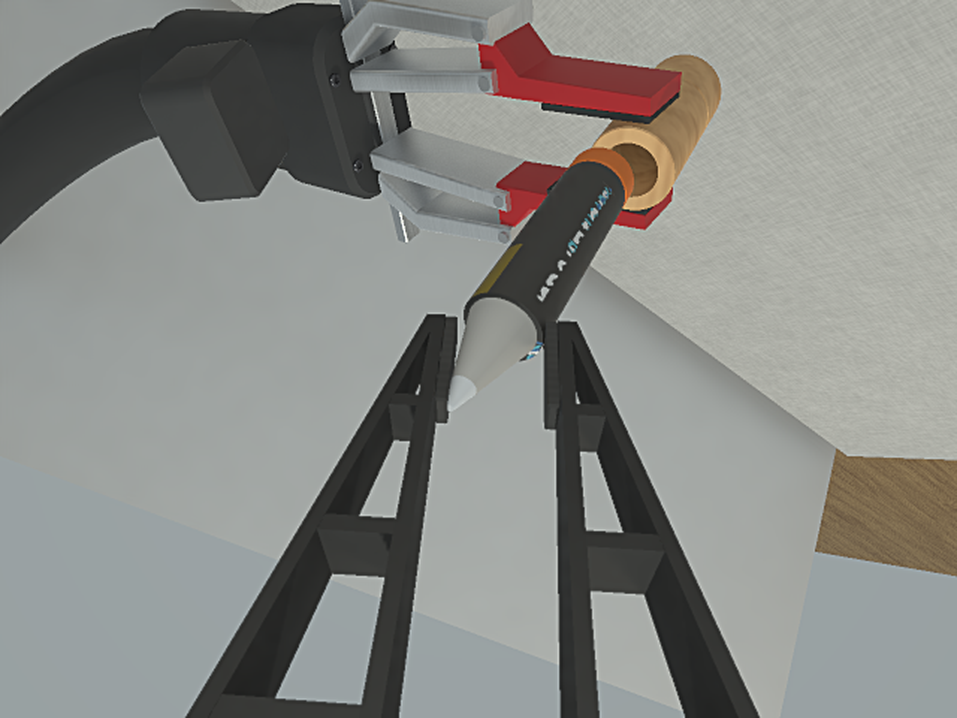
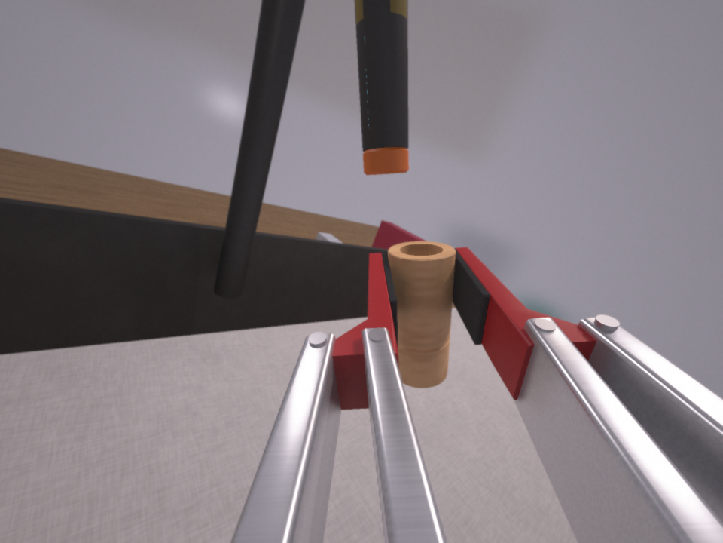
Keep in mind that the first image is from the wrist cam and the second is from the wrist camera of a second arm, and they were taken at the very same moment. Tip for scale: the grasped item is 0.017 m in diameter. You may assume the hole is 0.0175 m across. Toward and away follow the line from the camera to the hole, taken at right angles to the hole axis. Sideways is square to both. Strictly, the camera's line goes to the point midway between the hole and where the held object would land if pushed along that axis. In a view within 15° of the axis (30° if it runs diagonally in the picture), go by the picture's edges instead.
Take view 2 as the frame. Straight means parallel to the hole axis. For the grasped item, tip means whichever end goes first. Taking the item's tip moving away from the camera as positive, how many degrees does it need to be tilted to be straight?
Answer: 1.9°

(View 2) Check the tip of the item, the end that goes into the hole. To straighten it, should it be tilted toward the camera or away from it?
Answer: Away from it

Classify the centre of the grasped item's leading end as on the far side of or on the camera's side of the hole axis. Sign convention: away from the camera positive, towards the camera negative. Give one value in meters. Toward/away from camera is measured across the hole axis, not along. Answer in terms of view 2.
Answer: +0.0004

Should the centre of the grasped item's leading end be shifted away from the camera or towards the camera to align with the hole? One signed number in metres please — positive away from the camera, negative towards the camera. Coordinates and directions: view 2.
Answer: -0.0004

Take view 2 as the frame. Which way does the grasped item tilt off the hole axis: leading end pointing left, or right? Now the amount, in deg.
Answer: 0.6° right

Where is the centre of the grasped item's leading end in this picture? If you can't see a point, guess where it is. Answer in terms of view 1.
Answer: (602,177)

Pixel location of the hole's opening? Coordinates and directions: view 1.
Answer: (629,170)

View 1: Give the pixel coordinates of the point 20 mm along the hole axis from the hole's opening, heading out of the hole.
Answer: (606,203)

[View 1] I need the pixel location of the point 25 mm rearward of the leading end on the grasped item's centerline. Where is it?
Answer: (568,227)

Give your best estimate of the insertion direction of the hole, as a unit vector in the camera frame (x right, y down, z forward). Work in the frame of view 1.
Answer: [0.46, -0.64, 0.61]

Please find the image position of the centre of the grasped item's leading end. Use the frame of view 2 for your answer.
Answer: (386,173)

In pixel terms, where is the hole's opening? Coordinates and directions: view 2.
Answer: (421,249)

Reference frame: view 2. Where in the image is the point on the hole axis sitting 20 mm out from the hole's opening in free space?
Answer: (422,199)

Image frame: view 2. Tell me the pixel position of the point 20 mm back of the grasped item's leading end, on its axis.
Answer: (384,114)

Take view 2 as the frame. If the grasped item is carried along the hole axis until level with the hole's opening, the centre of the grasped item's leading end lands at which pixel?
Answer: (387,249)

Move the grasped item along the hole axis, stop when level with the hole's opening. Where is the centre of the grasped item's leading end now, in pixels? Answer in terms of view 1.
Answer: (638,128)

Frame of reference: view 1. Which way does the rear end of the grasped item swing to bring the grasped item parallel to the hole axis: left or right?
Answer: Left

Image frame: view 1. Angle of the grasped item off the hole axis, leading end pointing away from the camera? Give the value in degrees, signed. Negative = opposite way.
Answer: +1.3

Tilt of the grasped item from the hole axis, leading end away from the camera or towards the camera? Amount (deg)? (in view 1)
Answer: 1.3° away
